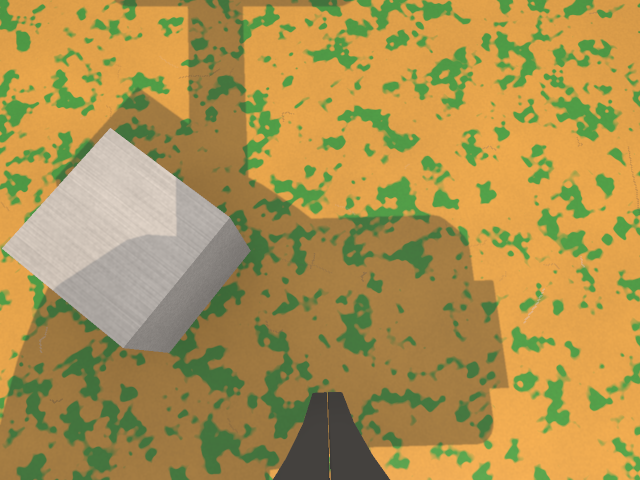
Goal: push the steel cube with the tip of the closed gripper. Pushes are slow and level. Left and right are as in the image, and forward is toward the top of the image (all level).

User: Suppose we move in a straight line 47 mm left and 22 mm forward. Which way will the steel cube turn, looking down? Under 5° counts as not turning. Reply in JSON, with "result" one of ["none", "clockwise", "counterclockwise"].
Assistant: {"result": "clockwise"}
